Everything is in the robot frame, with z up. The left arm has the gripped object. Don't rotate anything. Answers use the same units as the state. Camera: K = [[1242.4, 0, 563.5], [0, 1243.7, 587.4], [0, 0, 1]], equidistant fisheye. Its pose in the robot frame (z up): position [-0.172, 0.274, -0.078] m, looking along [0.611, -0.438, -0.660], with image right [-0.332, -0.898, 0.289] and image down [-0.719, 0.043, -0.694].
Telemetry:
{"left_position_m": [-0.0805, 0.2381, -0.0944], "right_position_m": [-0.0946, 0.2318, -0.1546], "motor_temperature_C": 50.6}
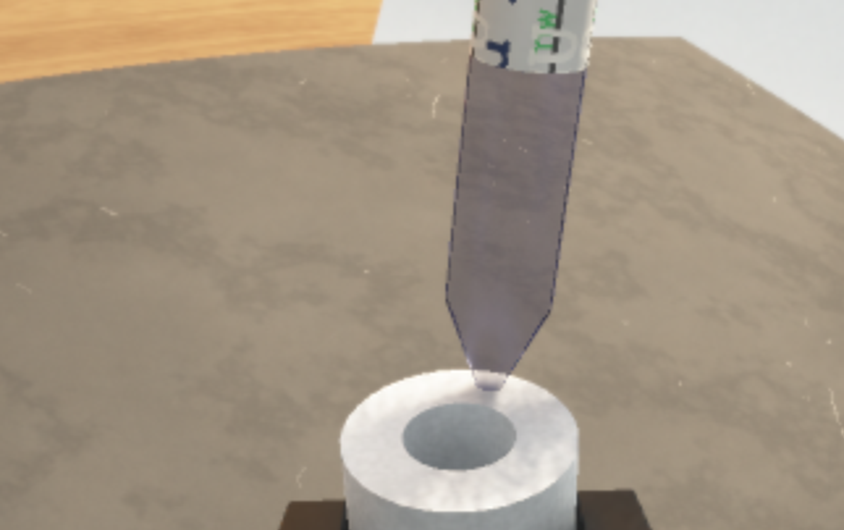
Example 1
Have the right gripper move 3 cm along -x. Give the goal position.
[-0.1246, 0.2318, -0.1546]
